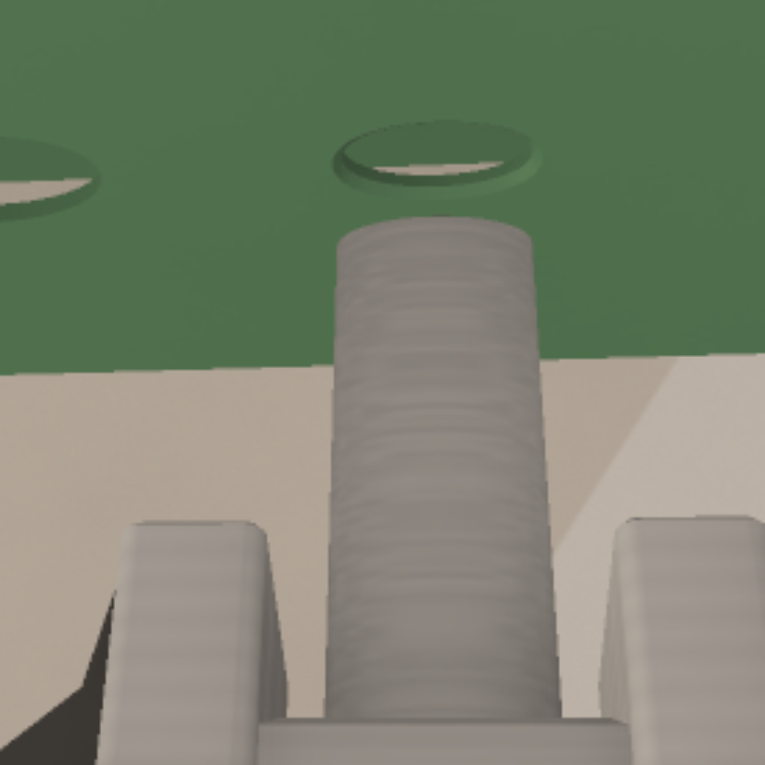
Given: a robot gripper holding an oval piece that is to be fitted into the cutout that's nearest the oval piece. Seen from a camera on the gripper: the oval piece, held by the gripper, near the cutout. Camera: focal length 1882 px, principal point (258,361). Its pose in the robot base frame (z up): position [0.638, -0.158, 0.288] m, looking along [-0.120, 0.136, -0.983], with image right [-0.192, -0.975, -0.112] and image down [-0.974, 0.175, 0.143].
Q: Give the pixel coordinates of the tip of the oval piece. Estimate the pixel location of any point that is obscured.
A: (434,241)
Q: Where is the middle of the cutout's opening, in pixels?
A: (436,161)
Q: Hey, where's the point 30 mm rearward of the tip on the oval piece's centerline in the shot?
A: (440,597)
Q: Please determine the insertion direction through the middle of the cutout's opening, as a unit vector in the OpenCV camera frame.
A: [0.05, -0.76, 0.65]
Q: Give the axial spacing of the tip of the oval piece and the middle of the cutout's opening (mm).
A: 12.7 mm
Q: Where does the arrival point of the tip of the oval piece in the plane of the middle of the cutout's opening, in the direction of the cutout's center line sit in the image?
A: (433,121)
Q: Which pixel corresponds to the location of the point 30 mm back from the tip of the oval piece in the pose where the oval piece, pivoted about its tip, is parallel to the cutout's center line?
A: (436,594)
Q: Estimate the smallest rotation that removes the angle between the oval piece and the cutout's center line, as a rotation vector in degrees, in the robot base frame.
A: [0, 1, 0]
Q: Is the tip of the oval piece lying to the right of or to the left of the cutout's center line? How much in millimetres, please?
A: left, 0.3 mm
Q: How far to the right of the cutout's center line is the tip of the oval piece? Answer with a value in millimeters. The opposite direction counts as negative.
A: -0.3
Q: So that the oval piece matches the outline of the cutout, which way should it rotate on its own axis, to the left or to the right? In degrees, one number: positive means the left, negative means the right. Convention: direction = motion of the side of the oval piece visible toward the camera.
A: 1.4
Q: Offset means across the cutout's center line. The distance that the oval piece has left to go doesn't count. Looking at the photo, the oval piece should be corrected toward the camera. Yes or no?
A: No
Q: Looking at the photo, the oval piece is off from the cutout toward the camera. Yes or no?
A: Yes
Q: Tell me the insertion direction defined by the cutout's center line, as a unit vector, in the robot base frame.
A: [0.65, -0.10, -0.75]
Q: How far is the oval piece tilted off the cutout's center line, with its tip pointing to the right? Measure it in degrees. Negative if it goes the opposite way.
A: -0.4
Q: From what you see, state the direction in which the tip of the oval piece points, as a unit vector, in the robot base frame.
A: [0.66, -0.09, -0.74]
